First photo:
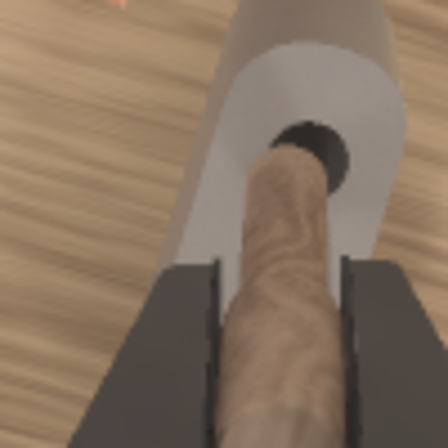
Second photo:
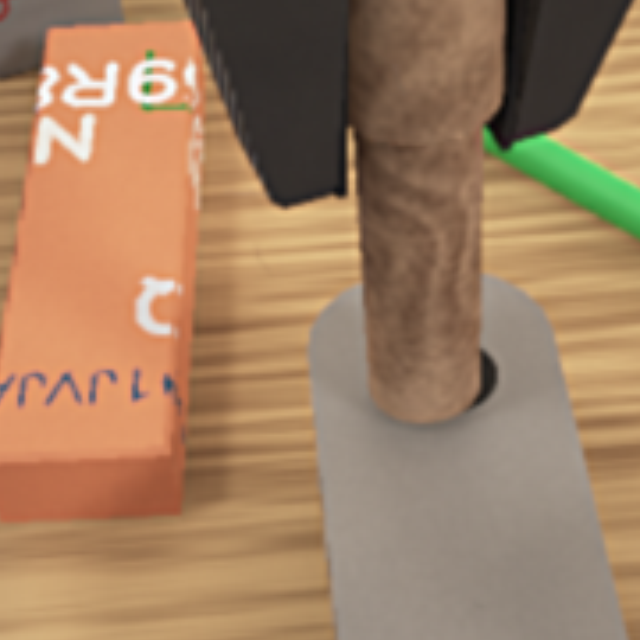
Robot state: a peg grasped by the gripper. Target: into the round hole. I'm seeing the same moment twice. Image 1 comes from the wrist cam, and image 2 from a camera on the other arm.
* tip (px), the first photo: (286, 185)
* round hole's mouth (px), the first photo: (307, 161)
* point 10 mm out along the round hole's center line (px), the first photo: (309, 208)
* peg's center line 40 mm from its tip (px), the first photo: (280, 418)
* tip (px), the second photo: (424, 383)
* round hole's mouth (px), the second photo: (442, 375)
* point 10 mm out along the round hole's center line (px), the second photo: (442, 279)
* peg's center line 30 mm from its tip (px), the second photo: (415, 50)
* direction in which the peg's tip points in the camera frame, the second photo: [0.05, 0.56, 0.83]
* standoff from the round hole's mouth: 2 mm
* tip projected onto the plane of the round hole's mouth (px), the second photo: (424, 397)
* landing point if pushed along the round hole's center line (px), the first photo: (286, 177)

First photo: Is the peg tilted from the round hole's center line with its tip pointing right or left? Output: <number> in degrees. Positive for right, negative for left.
1

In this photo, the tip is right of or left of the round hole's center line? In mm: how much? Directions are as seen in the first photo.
left, 2 mm

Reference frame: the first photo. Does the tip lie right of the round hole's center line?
no

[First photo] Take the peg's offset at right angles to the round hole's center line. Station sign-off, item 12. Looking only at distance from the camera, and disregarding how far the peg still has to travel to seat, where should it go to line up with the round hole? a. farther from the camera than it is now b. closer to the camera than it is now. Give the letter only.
b

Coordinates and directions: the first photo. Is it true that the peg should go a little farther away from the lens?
No

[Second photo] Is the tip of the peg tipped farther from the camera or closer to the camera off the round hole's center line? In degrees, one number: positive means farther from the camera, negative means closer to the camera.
1

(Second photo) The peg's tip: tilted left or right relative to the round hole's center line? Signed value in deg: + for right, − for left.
1
